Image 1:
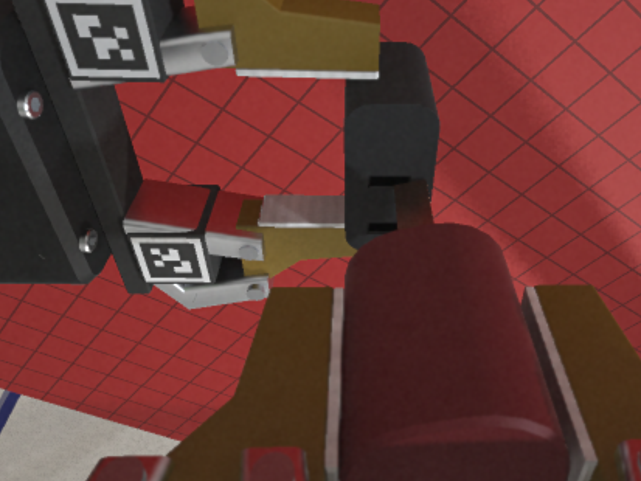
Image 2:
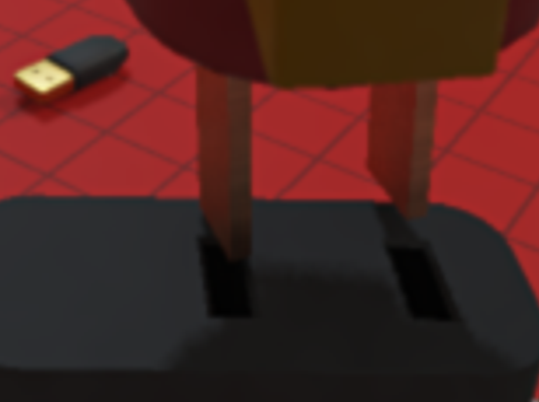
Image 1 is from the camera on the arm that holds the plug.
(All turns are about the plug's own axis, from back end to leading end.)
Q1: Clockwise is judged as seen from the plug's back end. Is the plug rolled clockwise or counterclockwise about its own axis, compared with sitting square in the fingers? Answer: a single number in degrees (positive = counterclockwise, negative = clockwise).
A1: 14

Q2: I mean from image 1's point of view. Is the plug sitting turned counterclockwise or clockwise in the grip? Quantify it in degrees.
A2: 14° counterclockwise

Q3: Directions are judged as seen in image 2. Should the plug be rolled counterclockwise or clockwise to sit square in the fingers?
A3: clockwise

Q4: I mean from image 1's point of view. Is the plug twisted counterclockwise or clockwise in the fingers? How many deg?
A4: 14° counterclockwise
